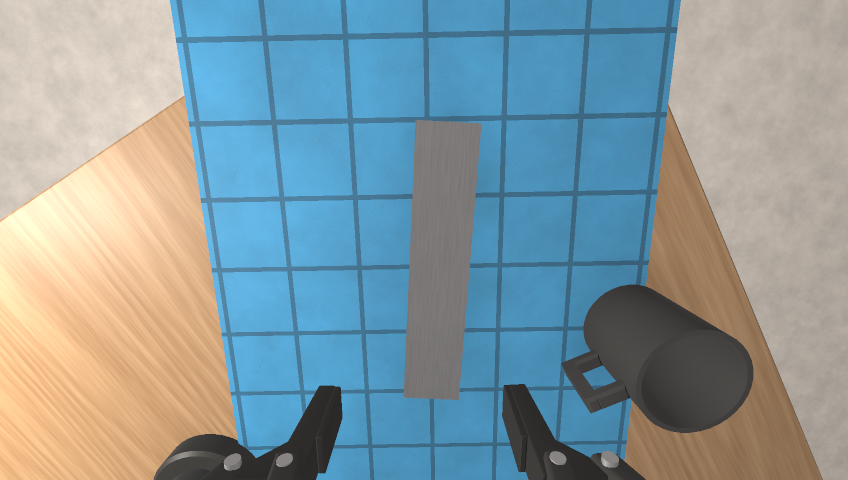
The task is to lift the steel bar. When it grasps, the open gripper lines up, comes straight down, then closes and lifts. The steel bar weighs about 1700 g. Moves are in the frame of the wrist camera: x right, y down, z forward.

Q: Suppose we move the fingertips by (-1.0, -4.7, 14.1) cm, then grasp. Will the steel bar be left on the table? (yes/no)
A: yes

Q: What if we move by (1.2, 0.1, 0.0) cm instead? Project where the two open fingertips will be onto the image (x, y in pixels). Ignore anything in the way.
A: (372, 403) and (533, 402)

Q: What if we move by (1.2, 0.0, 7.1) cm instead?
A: (388, 349) and (496, 348)
